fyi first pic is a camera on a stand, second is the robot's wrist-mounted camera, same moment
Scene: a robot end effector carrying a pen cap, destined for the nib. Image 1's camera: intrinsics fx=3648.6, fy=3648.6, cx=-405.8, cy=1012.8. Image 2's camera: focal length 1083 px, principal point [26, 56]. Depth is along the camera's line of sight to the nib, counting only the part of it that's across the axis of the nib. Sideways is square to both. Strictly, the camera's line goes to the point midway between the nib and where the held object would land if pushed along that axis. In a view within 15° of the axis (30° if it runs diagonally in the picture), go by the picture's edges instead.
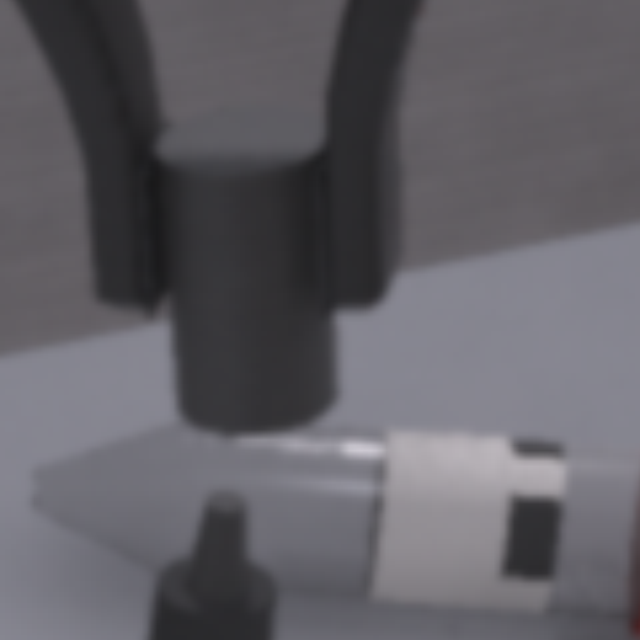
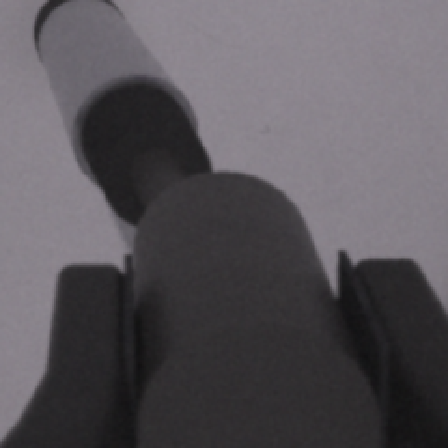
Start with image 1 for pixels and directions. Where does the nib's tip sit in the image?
[226, 500]
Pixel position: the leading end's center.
[257, 400]
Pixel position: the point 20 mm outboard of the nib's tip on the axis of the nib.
[244, 341]
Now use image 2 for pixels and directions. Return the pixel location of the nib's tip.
[175, 211]
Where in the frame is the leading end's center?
[221, 252]
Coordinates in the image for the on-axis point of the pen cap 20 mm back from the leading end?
[242, 354]
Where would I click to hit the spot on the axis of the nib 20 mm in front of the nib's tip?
[217, 288]
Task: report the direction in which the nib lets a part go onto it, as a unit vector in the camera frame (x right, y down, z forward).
[-0.07, -0.23, 0.97]
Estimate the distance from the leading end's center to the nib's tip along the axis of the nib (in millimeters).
13 mm
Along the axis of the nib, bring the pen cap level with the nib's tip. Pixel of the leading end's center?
[194, 206]
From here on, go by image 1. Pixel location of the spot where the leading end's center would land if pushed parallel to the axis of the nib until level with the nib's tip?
[245, 501]
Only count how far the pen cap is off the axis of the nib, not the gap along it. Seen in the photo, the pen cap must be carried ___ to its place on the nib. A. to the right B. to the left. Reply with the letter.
B
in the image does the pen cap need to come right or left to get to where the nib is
left
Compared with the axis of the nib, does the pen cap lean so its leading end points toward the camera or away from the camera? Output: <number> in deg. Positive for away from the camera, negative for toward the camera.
-0.2
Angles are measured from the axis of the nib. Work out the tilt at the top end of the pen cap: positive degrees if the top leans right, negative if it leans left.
-8.9°
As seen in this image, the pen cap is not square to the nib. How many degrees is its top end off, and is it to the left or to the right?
8.9 degrees, to the left
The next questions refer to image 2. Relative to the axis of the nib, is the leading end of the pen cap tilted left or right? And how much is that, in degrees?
Right, 8.4°
